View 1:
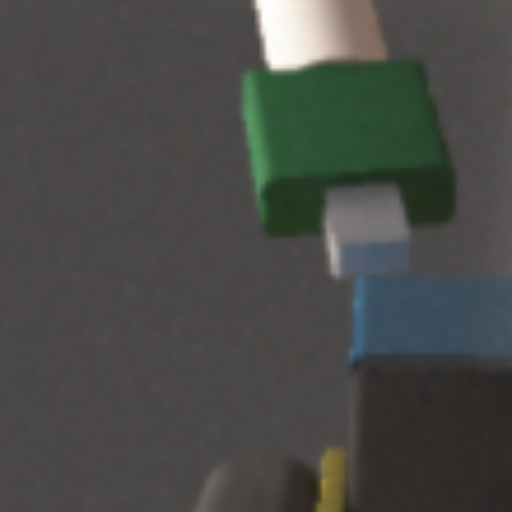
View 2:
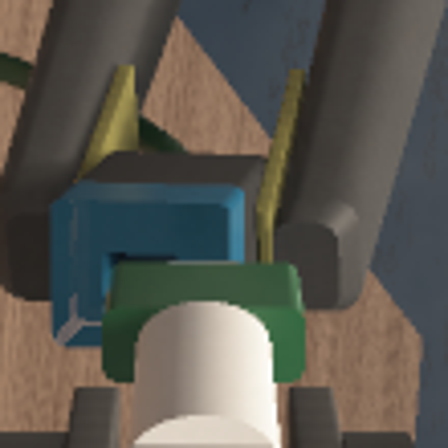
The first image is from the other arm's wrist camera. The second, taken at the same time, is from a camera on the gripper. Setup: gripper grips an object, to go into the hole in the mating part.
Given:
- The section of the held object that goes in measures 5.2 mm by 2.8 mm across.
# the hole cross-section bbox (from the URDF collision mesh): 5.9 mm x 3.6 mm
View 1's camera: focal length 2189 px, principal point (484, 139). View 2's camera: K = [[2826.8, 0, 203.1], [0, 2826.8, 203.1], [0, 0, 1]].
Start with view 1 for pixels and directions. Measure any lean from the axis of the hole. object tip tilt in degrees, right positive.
9

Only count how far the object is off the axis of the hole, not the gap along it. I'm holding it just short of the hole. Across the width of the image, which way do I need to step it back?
To the right.

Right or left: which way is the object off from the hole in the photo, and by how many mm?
Left, 6.1 mm

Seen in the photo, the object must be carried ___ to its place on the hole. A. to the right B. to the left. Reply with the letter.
A

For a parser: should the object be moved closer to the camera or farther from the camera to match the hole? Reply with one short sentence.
It should be moved farther from the camera.

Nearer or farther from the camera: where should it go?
farther
